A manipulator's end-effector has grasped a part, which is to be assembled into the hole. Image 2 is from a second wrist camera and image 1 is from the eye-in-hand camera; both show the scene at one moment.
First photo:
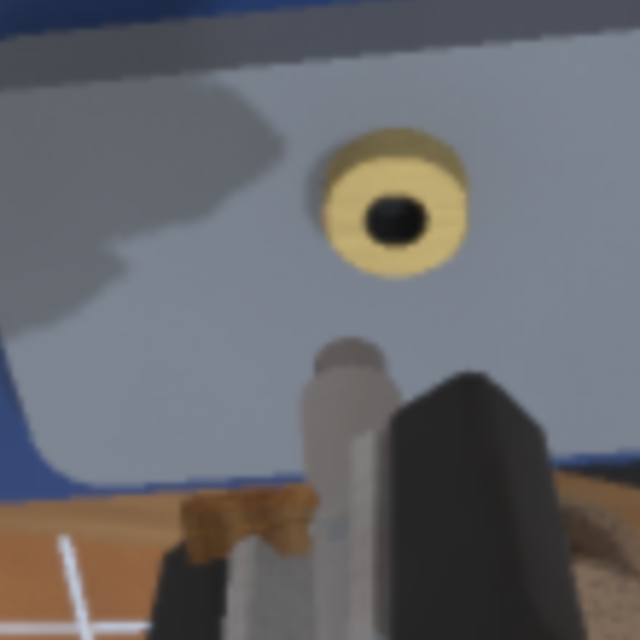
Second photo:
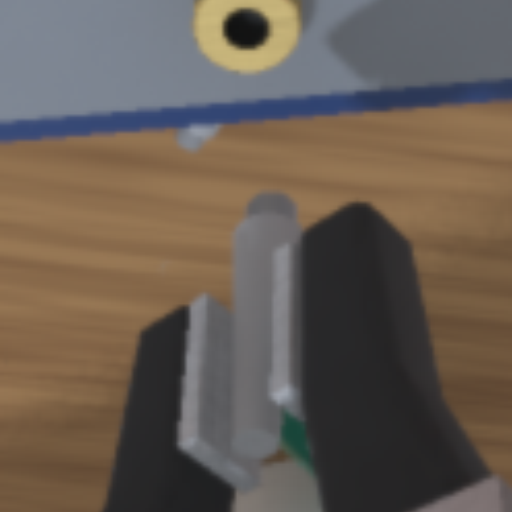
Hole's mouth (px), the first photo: (396, 221)
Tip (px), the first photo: (350, 365)
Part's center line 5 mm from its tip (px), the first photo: (351, 406)
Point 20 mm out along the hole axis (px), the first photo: (396, 362)
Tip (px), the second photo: (272, 209)
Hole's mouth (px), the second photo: (246, 29)
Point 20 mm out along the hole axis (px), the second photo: (240, 128)
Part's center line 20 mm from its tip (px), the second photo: (262, 343)
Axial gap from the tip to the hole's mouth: 27.2 mm
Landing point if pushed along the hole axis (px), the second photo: (276, 68)
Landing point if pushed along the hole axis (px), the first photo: (355, 167)

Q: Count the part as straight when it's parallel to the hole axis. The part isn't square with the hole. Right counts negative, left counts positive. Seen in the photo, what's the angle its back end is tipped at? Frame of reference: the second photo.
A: 2°

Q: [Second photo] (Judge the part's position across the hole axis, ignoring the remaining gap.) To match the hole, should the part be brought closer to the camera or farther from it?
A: Closer

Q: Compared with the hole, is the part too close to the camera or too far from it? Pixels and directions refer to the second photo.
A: Too far

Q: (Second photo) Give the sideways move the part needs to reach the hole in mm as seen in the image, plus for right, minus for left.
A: -3.9 mm

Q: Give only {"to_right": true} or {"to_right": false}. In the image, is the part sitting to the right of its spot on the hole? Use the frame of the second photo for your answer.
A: {"to_right": true}

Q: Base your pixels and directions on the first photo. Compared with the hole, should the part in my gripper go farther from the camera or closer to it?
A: It should go farther from the camera.

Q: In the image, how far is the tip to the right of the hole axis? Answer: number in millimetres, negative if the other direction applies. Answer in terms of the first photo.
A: -3.7
